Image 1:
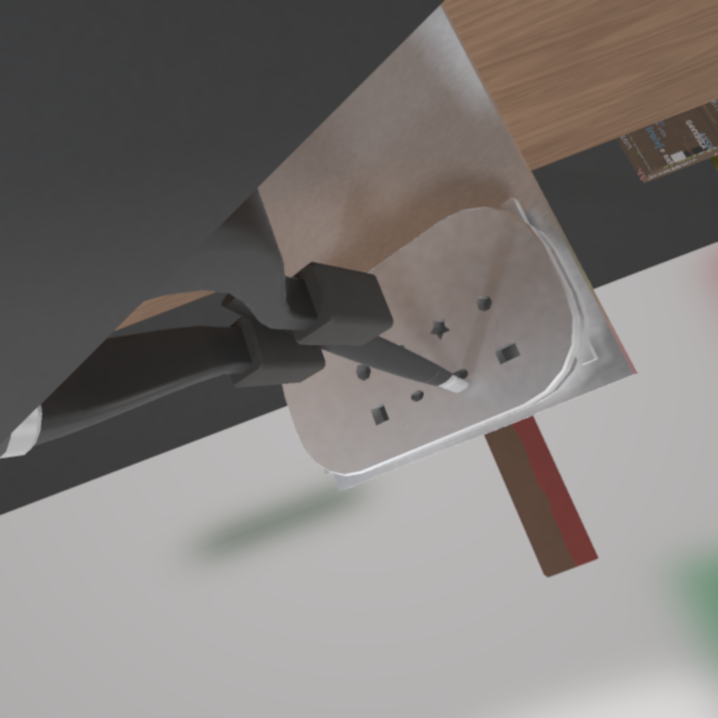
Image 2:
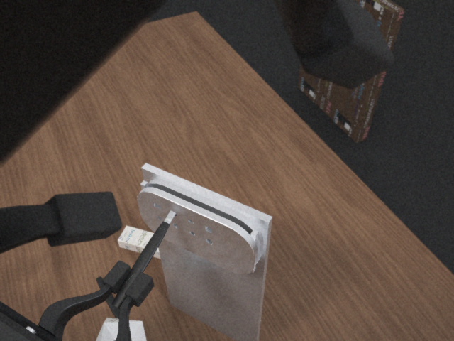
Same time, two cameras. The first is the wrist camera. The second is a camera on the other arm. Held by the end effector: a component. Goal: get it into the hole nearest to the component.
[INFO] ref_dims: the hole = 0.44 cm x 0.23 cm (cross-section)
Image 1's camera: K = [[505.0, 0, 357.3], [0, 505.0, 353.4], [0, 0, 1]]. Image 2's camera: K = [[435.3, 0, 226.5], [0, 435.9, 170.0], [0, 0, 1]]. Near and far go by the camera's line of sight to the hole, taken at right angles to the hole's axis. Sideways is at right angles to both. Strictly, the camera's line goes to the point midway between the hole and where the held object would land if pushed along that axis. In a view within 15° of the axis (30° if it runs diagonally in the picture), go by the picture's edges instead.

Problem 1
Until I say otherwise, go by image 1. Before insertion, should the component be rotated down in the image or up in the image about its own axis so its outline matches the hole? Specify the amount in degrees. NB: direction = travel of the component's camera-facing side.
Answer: down, 4 degrees

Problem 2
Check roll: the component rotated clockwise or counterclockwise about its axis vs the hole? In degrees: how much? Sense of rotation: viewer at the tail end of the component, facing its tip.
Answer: counterclockwise, 4 degrees

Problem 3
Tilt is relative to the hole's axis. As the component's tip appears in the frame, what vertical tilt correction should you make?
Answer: Tip tilted up

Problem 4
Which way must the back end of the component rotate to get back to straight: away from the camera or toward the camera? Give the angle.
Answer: Toward the camera, 5°

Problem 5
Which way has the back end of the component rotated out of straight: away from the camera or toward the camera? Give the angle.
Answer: Away from the camera, 5°

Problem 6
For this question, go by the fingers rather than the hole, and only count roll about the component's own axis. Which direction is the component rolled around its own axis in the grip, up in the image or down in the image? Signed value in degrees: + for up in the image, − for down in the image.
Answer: +4

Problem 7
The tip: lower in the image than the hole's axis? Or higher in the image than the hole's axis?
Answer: lower

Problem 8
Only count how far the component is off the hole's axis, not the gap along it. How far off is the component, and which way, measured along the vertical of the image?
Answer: 3 mm toward the bottom
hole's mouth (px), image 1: (459,375)
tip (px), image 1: (461,386)
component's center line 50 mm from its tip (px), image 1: (288,318)
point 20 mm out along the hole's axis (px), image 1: (413,379)
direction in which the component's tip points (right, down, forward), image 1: [0.68, 0.26, 0.69]
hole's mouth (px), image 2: (173,213)
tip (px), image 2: (173,212)
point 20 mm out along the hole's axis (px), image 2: (153,238)
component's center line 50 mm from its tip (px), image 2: (126,288)
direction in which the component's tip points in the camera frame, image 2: [0.47, -0.80, 0.37]
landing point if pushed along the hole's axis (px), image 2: (173,211)
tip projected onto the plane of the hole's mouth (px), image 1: (462,386)

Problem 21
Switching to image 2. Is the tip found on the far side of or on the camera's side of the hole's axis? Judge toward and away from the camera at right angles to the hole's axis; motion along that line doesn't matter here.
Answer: camera's side

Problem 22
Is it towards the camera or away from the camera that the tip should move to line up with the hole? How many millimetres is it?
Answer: away, 2 mm
